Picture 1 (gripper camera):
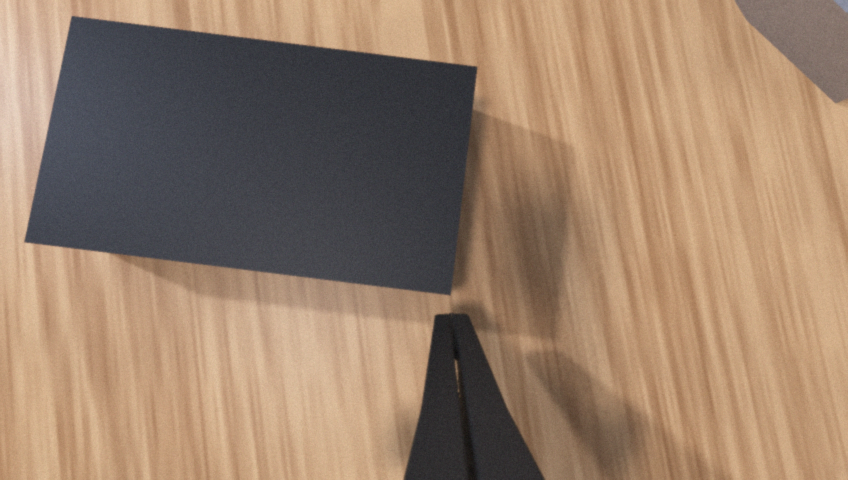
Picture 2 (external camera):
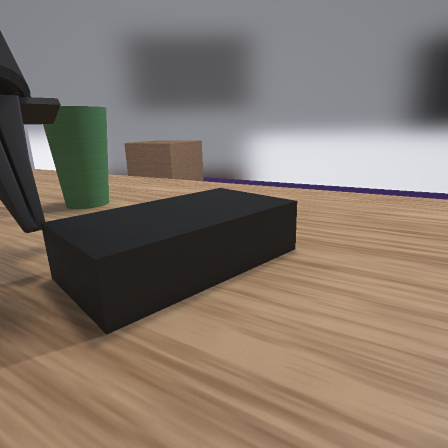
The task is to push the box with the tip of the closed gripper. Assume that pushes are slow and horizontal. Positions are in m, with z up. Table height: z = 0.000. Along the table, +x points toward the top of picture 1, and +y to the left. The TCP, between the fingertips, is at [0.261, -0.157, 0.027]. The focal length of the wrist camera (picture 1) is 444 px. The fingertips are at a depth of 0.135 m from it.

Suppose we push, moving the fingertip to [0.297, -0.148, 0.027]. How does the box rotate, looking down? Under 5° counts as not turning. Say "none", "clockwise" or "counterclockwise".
counterclockwise
